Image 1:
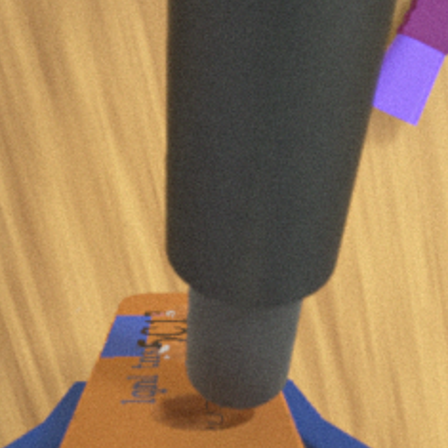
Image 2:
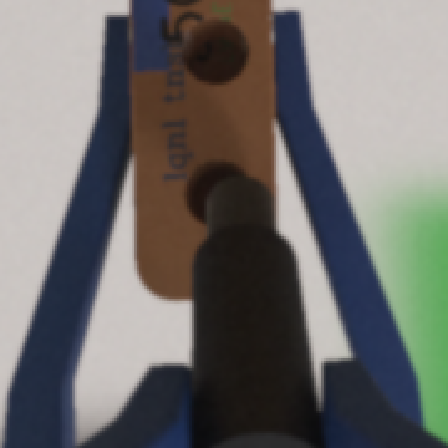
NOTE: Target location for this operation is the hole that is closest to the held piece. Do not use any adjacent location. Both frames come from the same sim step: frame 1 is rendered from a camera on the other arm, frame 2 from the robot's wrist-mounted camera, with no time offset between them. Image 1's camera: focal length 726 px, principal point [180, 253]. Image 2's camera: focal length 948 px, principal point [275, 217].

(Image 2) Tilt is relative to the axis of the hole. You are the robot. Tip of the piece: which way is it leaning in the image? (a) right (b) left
b
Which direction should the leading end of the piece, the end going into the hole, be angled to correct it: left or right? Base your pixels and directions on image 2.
right
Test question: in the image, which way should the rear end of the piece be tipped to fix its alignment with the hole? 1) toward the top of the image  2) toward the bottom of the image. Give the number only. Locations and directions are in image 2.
1
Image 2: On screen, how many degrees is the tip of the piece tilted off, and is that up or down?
34°, up
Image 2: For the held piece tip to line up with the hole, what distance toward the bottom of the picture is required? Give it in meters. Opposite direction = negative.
-0.002
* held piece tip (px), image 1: [236, 368]
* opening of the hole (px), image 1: [201, 410]
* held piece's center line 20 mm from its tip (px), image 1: [251, 240]
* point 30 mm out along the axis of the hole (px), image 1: [199, 160]
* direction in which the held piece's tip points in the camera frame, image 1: [-0.02, 0.74, 0.68]
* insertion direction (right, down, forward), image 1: [0.01, 0.99, 0.15]
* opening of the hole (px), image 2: [218, 193]
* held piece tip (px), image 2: [240, 203]
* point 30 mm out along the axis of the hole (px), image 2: [211, 186]
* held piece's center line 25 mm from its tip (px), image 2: [246, 289]
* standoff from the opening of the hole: 0.006 m
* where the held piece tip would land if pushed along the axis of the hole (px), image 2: [240, 204]
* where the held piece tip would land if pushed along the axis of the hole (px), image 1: [236, 416]
